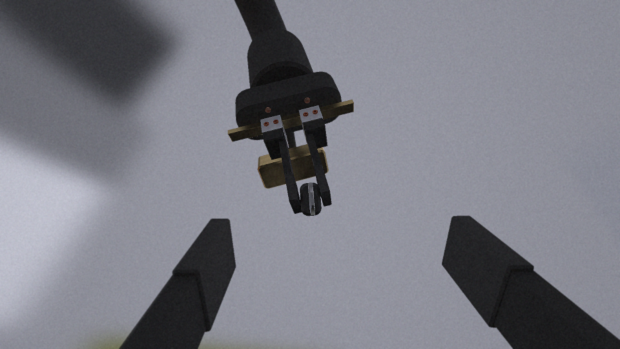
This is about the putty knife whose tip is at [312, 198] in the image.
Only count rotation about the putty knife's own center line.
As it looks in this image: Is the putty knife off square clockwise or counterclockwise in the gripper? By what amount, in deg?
Clockwise, 9°
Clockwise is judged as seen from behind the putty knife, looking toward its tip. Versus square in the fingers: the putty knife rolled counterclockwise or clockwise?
Counterclockwise
